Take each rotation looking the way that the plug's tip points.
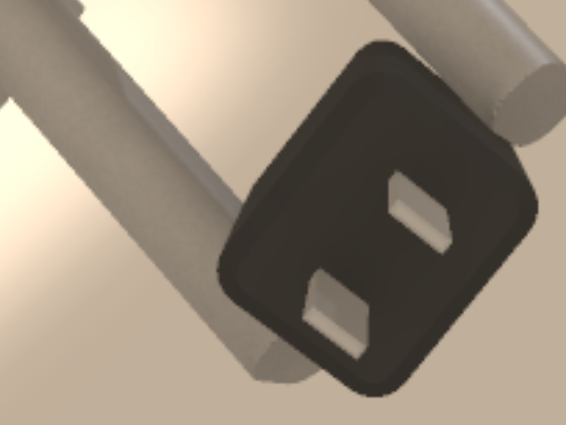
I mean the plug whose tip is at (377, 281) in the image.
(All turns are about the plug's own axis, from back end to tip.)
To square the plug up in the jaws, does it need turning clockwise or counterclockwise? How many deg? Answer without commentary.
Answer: 4° counterclockwise
